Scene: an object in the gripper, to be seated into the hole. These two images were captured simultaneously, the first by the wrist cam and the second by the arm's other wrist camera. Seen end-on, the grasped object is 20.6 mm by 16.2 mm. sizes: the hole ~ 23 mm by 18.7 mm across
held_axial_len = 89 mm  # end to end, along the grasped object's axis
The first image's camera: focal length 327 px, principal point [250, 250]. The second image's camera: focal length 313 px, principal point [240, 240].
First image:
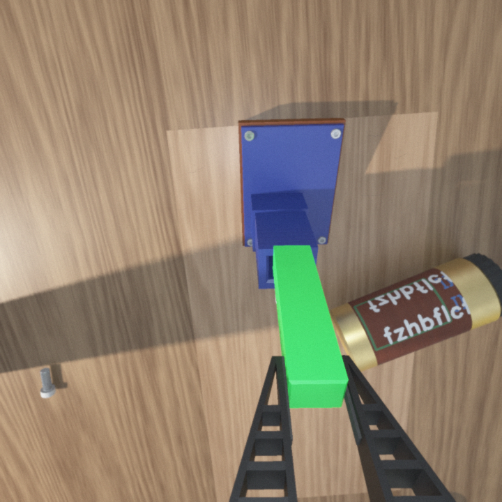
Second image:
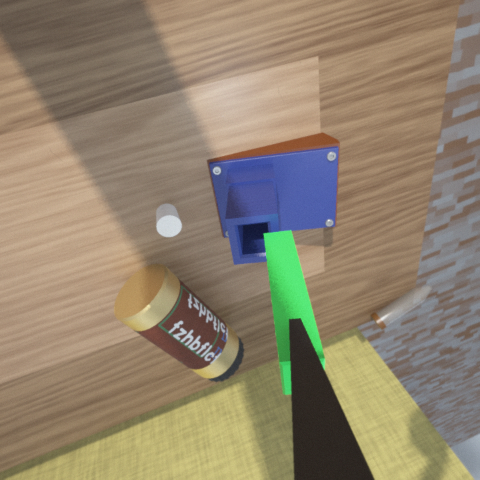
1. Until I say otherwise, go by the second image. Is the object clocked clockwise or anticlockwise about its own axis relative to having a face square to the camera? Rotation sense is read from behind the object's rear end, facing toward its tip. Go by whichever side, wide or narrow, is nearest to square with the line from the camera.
clockwise

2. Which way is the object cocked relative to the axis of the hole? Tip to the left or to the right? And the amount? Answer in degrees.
left, 1 degree
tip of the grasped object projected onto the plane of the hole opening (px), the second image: [277, 239]

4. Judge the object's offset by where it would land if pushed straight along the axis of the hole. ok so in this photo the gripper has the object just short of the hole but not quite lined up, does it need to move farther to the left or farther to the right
farther to the left

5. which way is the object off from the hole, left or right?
right
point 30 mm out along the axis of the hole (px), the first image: [294, 302]
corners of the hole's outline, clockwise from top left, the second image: [237, 227], [267, 223], [270, 253], [242, 256]
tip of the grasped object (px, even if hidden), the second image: [278, 245]
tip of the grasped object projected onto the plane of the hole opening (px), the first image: [289, 250]
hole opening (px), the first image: [287, 269]
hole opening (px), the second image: [254, 240]
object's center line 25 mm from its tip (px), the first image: [295, 283]
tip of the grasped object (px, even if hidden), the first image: [290, 256]
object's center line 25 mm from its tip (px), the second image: [283, 271]
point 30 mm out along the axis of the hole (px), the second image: [255, 272]
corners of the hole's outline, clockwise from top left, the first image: [269, 257], [306, 256], [304, 279], [268, 281]

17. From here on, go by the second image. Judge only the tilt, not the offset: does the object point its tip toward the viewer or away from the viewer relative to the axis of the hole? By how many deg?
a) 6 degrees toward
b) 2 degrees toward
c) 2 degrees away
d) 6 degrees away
c
